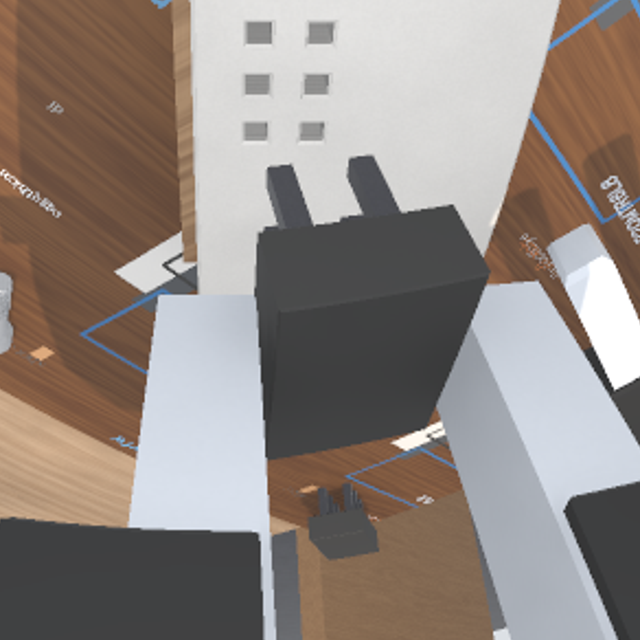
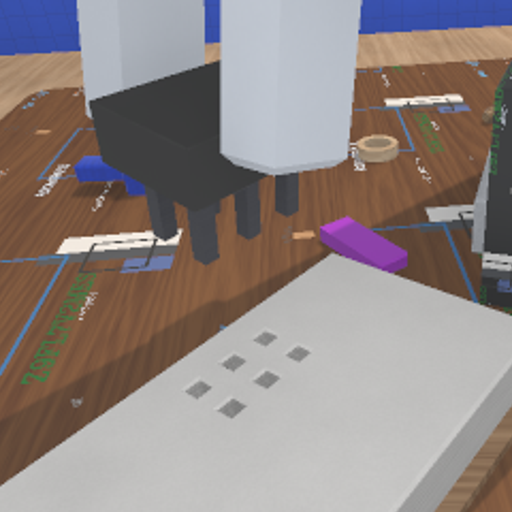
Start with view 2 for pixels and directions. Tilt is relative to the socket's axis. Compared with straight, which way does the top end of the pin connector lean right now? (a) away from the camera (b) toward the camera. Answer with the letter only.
b
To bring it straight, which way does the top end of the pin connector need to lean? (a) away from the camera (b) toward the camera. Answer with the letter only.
a
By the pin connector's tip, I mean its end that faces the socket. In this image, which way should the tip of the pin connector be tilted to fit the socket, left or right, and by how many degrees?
Right, 6 degrees
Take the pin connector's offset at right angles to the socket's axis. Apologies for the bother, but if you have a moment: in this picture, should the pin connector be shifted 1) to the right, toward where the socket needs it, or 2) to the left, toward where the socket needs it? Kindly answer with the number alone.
2
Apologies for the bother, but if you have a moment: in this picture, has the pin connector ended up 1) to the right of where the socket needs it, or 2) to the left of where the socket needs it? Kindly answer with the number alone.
1
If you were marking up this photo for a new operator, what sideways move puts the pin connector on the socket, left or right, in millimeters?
Left, 2.5 mm
